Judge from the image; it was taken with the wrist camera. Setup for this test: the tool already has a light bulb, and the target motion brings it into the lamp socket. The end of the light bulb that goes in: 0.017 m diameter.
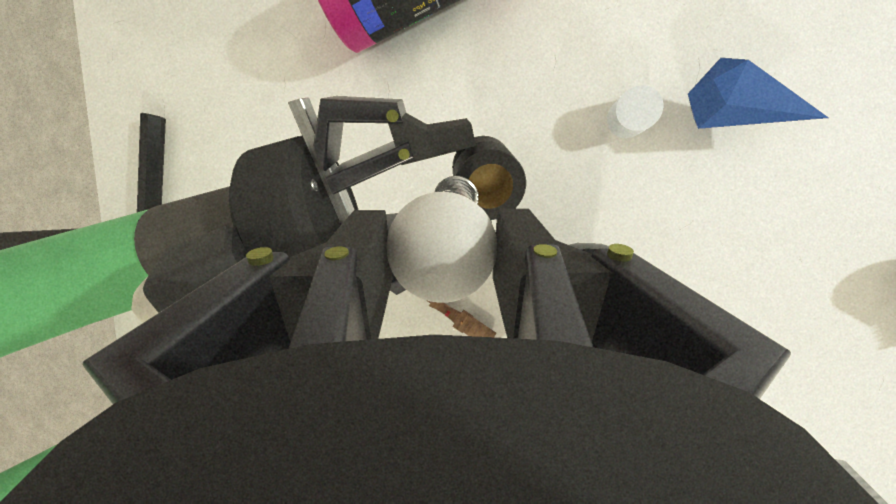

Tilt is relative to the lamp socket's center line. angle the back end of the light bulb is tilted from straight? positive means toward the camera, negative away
-3°

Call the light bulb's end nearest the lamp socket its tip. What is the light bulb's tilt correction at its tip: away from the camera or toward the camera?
The tip needs 3° away from the camera.

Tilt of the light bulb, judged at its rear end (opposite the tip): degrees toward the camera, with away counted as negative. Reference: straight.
-3°

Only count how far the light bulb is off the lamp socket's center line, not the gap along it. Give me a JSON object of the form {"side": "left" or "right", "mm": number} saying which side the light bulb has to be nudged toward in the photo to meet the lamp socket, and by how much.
{"side": "right", "mm": 13.6}

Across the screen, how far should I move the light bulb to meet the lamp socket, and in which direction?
13.6 mm to the right

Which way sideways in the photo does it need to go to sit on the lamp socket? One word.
right

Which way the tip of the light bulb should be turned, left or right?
It should be turned to the left.
